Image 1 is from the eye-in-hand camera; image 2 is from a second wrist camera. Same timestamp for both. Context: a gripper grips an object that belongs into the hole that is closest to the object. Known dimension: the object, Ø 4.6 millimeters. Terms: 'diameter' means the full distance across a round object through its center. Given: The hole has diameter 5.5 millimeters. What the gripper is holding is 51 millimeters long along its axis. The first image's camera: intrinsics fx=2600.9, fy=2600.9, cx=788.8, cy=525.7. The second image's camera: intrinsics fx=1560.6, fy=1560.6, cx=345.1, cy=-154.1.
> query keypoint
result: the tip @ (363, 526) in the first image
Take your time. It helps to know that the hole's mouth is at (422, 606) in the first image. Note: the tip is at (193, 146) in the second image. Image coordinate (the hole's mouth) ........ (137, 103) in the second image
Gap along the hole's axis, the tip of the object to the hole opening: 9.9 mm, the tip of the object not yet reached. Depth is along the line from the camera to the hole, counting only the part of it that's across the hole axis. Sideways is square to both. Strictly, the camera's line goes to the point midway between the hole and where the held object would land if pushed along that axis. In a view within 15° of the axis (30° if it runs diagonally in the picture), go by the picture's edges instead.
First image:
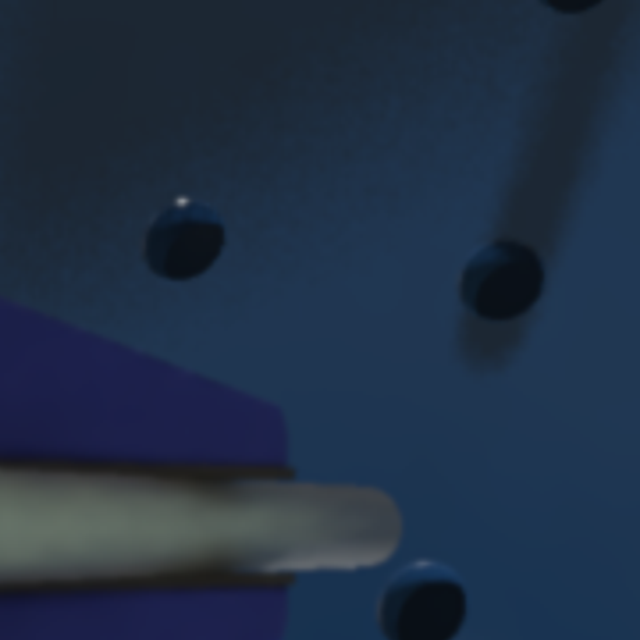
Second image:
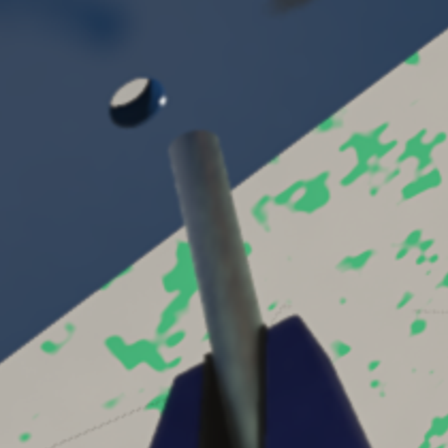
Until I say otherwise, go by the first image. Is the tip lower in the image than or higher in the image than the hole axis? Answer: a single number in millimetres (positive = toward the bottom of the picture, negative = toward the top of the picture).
-2
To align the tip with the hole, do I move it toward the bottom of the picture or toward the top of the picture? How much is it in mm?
2 mm down
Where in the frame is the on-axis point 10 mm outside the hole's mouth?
(373, 560)
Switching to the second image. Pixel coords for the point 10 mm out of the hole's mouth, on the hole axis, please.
(181, 167)
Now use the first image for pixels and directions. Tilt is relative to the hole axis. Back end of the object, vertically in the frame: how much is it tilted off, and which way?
18°, down
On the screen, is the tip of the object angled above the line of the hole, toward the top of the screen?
Yes
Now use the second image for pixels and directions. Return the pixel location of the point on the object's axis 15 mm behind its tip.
(225, 284)
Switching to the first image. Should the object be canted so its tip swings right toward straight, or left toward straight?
Left
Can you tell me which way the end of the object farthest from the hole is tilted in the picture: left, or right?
Left
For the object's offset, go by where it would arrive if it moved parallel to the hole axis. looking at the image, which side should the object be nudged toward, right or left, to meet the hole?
right
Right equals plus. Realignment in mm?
1 mm
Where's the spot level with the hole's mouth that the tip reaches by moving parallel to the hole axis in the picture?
(412, 574)
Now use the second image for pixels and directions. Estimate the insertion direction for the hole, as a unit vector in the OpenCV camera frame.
[-0.50, -0.46, 0.73]
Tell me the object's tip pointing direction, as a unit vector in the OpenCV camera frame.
[-0.25, -0.63, 0.73]
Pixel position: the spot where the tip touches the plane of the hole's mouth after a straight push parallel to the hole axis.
(149, 84)
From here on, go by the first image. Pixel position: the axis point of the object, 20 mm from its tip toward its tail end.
(233, 526)
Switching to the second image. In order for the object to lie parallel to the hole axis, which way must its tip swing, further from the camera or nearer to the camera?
Further
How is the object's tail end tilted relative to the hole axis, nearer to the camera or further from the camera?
Further
